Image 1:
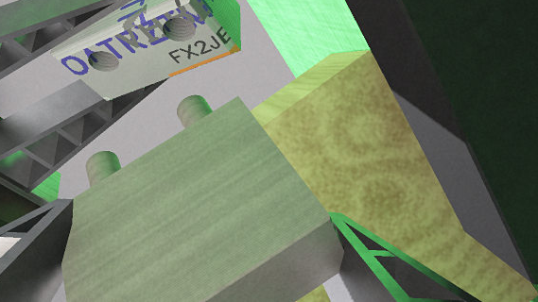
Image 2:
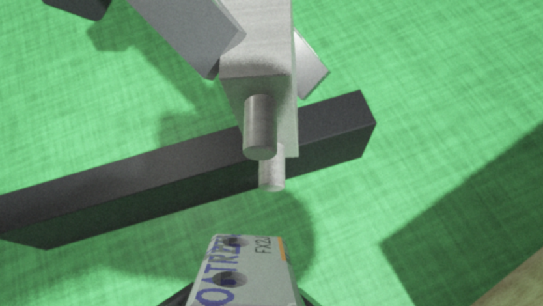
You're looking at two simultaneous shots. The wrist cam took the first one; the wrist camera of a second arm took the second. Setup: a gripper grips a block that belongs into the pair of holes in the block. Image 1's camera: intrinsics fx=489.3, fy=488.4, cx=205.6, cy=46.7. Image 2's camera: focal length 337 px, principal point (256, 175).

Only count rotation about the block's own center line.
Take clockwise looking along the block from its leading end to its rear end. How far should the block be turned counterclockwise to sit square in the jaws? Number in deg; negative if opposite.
27

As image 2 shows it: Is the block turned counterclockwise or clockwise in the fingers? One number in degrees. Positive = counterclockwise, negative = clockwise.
-27

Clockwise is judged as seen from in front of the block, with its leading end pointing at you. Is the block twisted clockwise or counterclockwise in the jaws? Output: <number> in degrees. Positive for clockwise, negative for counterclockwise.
27
